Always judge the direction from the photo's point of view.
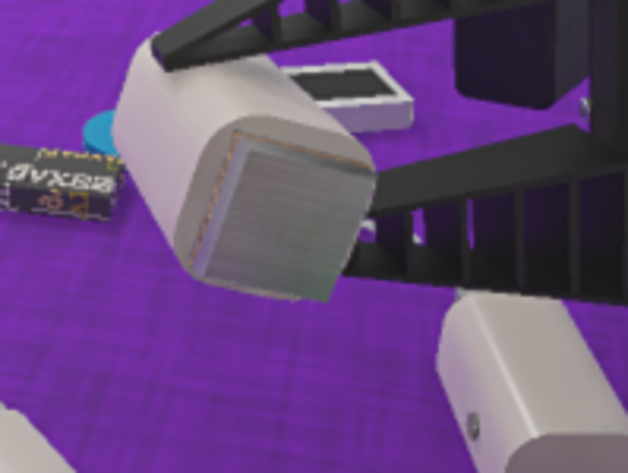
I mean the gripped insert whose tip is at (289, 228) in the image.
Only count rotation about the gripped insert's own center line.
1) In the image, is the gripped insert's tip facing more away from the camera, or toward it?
toward

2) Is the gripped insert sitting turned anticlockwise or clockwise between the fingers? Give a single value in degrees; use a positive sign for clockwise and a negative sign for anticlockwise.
26
